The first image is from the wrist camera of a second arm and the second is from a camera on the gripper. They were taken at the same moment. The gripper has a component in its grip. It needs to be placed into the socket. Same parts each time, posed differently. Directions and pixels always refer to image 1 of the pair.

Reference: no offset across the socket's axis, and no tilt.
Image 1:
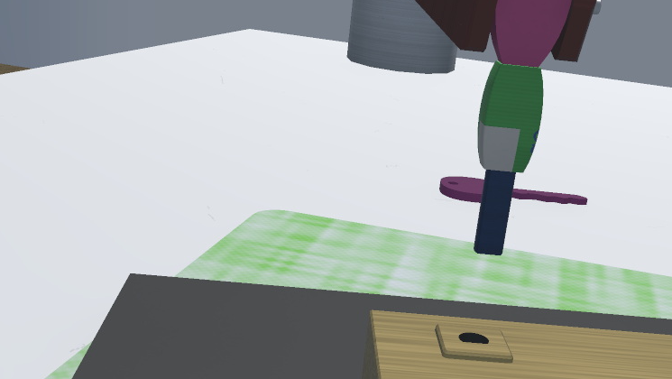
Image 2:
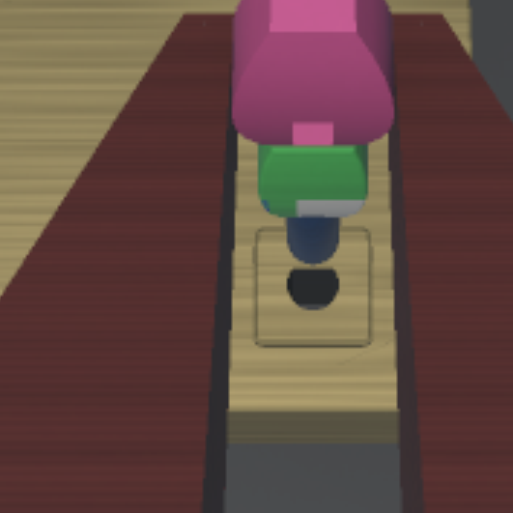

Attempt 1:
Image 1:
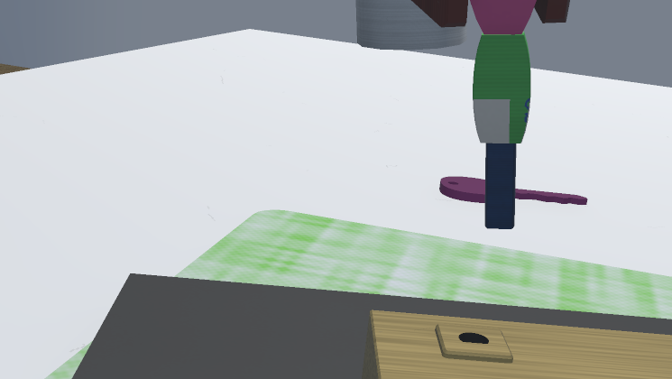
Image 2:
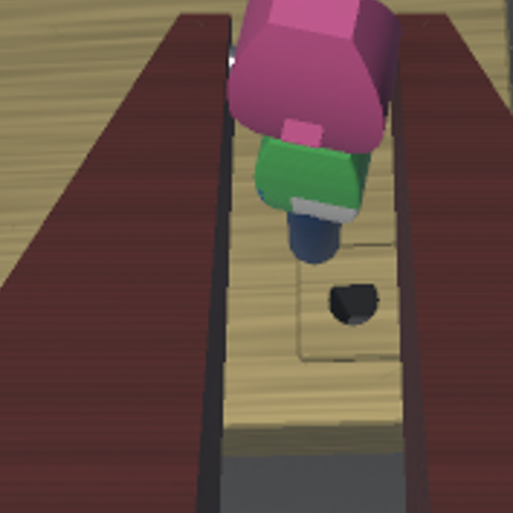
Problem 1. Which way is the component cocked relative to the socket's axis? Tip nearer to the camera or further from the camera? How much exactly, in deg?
Further, 3°
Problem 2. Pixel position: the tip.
(499, 226)
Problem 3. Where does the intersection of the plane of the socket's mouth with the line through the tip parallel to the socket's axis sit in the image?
(480, 341)
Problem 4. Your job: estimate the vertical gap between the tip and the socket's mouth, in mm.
19.6 mm

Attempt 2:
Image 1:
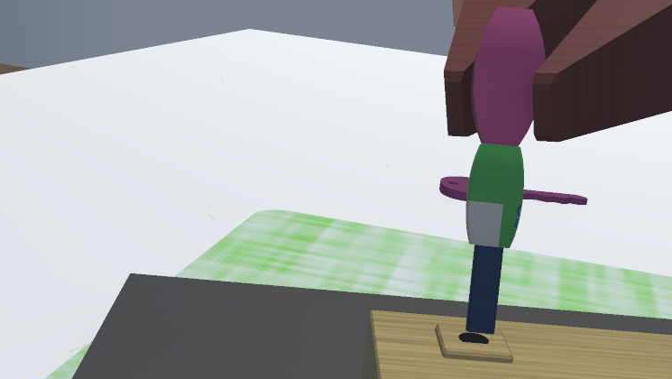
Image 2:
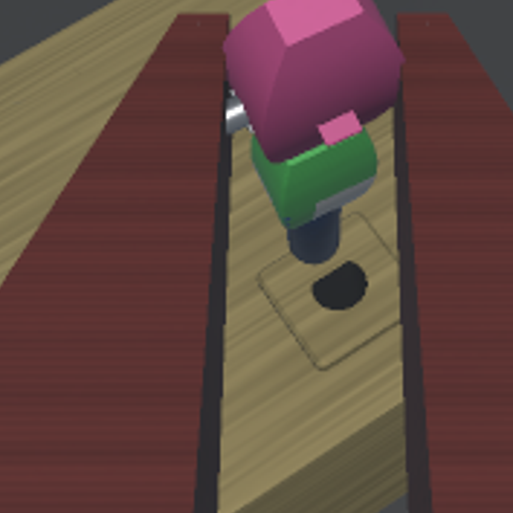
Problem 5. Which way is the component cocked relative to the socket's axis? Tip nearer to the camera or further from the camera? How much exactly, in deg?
Nearer, 16°
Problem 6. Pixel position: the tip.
(479, 332)
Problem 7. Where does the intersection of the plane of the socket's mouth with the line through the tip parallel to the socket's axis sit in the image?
(477, 348)
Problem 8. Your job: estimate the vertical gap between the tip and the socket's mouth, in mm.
2.9 mm

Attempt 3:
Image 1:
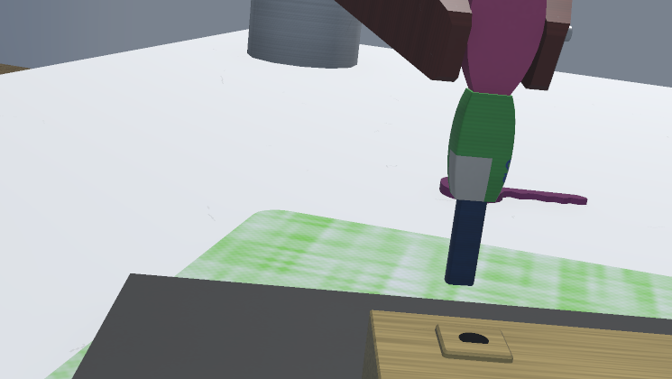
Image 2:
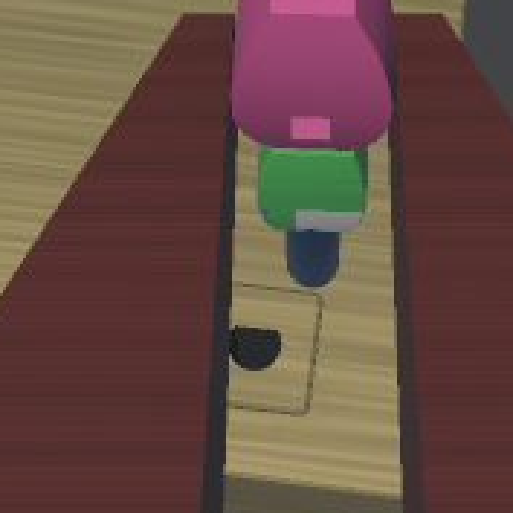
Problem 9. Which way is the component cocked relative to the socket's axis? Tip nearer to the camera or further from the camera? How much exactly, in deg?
0°
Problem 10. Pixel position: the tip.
(458, 282)
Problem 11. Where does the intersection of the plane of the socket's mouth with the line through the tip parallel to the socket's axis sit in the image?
(448, 348)
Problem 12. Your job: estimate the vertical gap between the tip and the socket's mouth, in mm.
11.2 mm
